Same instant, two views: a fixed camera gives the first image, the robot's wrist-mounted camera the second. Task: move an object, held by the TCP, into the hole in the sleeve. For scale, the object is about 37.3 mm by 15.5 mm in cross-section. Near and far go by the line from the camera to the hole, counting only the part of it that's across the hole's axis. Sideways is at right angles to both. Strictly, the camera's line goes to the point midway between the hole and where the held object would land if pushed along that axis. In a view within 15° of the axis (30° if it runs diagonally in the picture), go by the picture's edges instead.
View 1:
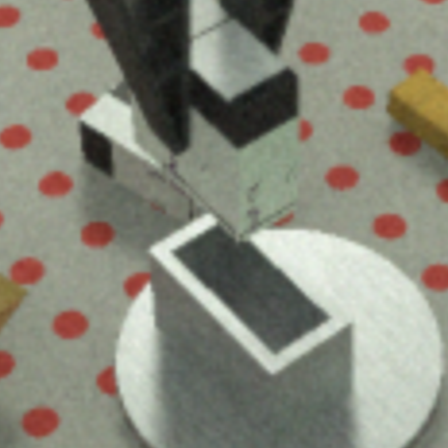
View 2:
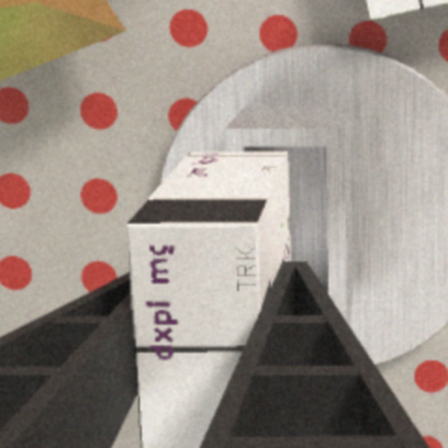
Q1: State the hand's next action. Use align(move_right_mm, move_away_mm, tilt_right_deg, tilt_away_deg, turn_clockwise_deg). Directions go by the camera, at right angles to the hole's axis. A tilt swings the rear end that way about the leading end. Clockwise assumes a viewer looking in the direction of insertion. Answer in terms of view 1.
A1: align(6.7, -3.3, -1, 0, 0)
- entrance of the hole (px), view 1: (249, 284)
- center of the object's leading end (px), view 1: (214, 175)
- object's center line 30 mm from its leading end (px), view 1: (211, 74)
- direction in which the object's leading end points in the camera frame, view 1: [-0.04, 0.70, 0.72]
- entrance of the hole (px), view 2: (287, 239)
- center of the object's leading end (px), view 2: (243, 263)
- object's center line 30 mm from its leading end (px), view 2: (212, 338)
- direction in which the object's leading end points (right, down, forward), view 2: [-0.02, -0.21, 0.98]
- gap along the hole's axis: 33.0 mm
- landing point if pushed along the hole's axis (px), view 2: (268, 207)
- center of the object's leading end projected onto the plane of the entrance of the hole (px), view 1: (219, 274)
